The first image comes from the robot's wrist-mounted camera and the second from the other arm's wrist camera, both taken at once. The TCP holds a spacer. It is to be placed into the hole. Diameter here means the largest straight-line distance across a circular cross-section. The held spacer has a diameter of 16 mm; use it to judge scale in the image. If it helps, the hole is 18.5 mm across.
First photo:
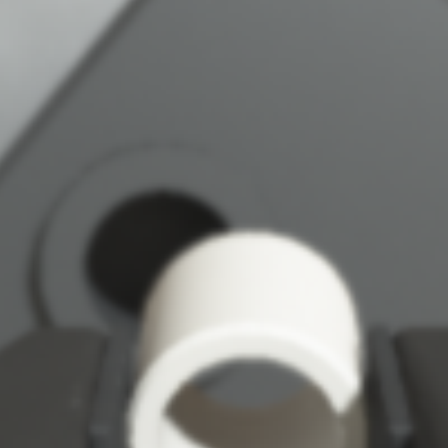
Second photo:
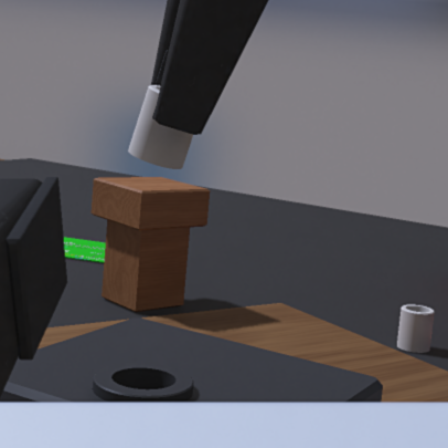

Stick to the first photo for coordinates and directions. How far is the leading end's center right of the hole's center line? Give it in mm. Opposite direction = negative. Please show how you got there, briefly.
Leading end at x=249, y=334, hole at x=162, y=268
Gap along the axis ≈ 63.1 mm
Pushed straight in, it lands at x=188, y=255
Its miss has a component of 25.5 px right
Scale that way ≈ 8.67 px/mm
Offset = 25.5 / 8.67 = 2.9 mm
=> +2.9
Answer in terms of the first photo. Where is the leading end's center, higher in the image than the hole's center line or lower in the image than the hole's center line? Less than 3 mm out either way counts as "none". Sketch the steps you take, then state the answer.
Leading end at x=249, y=334, hole at x=162, y=268
Gap along the axis ≈ 63.1 mm
Pushed straight in, it lands at x=188, y=255
Its miss has a component of 12.8 px up in the image
Scale that way ≈ 8.64 px/mm
Offset = 12.8 / 8.64 = 1.5 mm
=> none
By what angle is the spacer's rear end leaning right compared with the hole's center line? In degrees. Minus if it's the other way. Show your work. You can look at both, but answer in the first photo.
Leading end at x=249, y=334
10 mm back along its center line: x=249, y=386
If it were straight, that would be at x=265, y=355
The difference has a component of 15.5 px left
At about 14.28 px/mm, that's 15.5 / 14.28 = 1.1 mm
Its rear end leans asin(1.1 / 10) = 6° that way, so its leading end points right
=> -6
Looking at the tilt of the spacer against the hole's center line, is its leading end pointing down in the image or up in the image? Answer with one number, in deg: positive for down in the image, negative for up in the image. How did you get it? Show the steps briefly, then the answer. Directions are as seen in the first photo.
Leading end at x=249, y=334
10 mm back along its center line: x=249, y=386
If it were straight, that would be at x=265, y=355
The difference has a component of 30.7 px down in the image
At about 14.17 px/mm, that's 30.7 / 14.17 = 2.2 mm
Its rear end leans asin(2.2 / 10) = 13° that way, so its leading end points up in the image
=> -13
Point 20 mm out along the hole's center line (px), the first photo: x=174, y=289
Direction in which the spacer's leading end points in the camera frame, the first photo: [0.00, -0.36, 0.93]
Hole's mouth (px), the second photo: x=144, y=378
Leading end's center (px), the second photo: x=155, y=159
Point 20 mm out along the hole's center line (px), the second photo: x=149, y=310
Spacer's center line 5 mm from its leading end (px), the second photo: x=160, y=142
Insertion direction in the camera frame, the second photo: [-0.10, 0.99, 0.13]
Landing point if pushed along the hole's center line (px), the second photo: x=138, y=374
